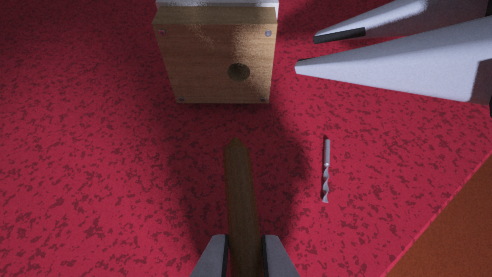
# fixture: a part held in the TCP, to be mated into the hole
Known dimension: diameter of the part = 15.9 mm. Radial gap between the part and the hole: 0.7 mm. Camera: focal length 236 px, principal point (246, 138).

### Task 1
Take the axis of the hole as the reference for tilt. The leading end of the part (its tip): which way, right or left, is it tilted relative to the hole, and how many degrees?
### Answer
Left, 7°
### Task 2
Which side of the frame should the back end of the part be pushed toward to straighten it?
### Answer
Left
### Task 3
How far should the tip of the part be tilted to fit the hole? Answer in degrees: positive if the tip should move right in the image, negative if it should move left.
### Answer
+7°
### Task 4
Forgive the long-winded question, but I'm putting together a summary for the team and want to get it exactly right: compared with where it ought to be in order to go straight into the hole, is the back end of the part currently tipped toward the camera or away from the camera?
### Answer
Away
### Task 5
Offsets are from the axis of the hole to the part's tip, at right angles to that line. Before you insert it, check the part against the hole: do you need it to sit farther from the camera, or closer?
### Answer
Closer
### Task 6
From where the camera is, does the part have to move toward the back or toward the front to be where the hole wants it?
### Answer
front
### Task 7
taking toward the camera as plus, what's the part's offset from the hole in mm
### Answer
-1.9 mm
